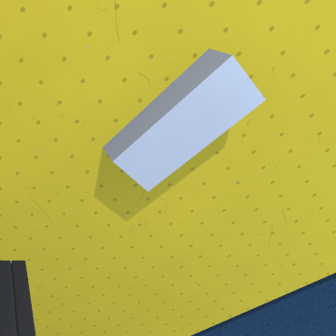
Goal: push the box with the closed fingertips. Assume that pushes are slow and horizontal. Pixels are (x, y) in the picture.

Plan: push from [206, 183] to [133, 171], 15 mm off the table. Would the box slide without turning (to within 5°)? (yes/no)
no
